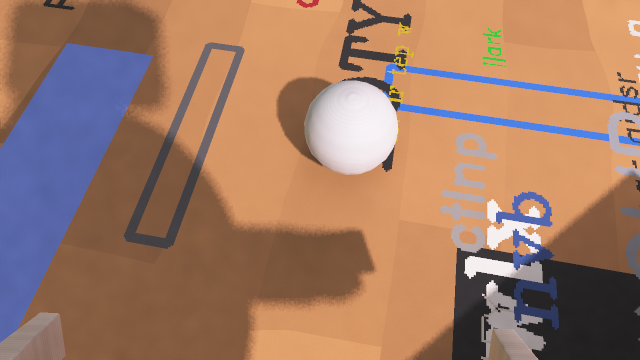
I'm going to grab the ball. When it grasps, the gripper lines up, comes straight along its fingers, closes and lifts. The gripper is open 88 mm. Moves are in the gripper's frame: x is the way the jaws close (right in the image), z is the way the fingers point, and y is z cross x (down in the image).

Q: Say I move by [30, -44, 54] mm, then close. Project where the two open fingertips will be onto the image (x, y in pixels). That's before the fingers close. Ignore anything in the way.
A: [246, 97] and [549, 105]

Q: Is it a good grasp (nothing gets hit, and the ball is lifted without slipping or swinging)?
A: No

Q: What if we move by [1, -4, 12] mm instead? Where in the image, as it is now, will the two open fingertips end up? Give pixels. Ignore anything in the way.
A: [94, 290] and [479, 303]

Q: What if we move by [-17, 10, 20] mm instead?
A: [47, 320] and [391, 332]
